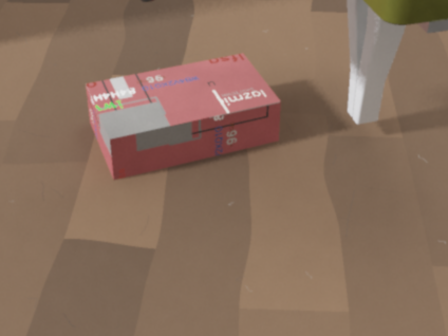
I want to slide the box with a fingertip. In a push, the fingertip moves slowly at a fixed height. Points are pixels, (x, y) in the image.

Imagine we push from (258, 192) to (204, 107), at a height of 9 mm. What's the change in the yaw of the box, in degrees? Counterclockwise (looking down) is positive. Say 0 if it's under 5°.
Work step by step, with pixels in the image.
In the image, it goes mostly up.
The center of mass is at (182, 112). Projected to the push's height, it's at (182, 117).
The push's line passes right of the center of mass.
Pushing up, right of the center of mass, turns it counterclockwise.
Answer: 29
